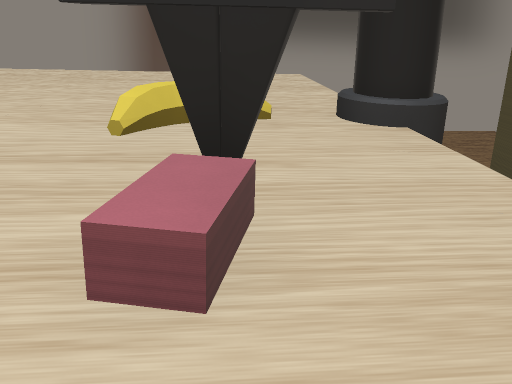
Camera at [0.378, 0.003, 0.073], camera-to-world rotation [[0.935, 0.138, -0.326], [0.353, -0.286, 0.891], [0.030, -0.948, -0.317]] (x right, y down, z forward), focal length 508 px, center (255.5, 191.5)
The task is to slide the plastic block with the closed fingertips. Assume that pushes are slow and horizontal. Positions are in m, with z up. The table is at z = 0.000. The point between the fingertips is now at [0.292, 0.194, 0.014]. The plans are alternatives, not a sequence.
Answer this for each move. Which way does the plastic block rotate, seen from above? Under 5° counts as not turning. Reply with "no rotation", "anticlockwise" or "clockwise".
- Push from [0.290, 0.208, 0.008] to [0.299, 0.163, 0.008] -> no rotation
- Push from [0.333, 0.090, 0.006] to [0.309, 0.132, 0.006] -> no rotation
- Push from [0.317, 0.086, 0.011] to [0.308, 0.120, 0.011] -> no rotation
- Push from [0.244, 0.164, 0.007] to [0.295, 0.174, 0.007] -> clockwise
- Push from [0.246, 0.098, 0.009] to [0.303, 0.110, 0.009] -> anticlockwise
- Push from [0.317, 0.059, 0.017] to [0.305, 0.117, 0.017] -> no rotation
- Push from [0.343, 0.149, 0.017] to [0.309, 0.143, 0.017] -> no rotation
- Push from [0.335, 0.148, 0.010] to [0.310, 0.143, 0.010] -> no rotation
